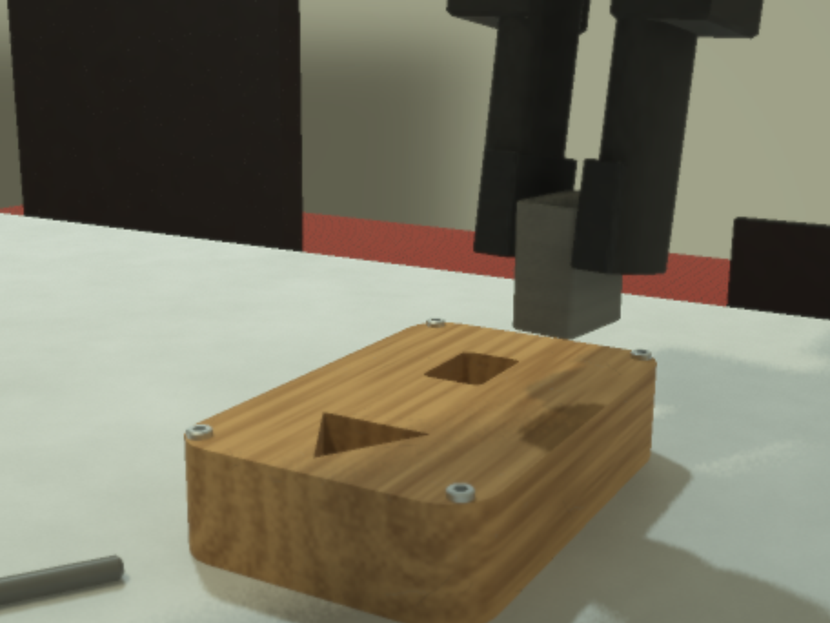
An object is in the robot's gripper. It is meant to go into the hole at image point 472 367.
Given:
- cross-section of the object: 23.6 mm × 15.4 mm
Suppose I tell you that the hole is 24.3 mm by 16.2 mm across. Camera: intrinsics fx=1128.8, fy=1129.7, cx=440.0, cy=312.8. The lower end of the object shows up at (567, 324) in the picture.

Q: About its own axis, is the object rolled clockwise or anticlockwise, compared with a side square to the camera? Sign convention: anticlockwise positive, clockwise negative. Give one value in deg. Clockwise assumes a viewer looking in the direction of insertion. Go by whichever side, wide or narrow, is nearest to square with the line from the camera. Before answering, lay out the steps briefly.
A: Across its lower end, its midline runs from (539, 318) to (596, 329)
Square to the camera, that would run from (534, 322) to (600, 325)
So it's rolled about 30° clockwise
Answer: -30

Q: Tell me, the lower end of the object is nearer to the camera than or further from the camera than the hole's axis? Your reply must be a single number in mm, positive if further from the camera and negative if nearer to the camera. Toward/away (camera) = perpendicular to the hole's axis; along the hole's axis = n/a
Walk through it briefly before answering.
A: Lower end at (567, 324), hole at (472, 367)
Gap along the axis ≈ 19.3 mm
Pushed straight in, it lands at (563, 406)
Its miss has a component of 34.6 px nearer to the camera
Scale that way ≈ 1.31 px/mm
Offset = 34.6 / 1.31 = 26.4 mm
Answer: -26.4

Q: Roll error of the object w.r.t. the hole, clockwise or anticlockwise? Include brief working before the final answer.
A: Across its lower end, its midline runs from (539, 318) to (596, 329)
Matched to the hole, that would run from (537, 319) to (598, 328)
So it's rolled about 9° clockwise
Answer: clockwise

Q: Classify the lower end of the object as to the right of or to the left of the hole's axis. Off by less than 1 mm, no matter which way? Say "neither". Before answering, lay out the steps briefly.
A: Lower end at (567, 324), hole at (472, 367)
Gap along the axis ≈ 19.3 mm
Pushed straight in, it lands at (563, 406)
Its miss has a component of 92.5 px to the right
Scale that way ≈ 4.19 px/mm
Offset = 92.5 / 4.19 = 22.1 mm
Answer: right

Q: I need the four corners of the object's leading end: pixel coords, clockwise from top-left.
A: (511, 328), (565, 309), (620, 319), (569, 340)

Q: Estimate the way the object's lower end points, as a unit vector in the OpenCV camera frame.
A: [-0.02, 0.97, 0.25]

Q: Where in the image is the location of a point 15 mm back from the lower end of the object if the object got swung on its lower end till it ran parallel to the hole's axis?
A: (570, 258)
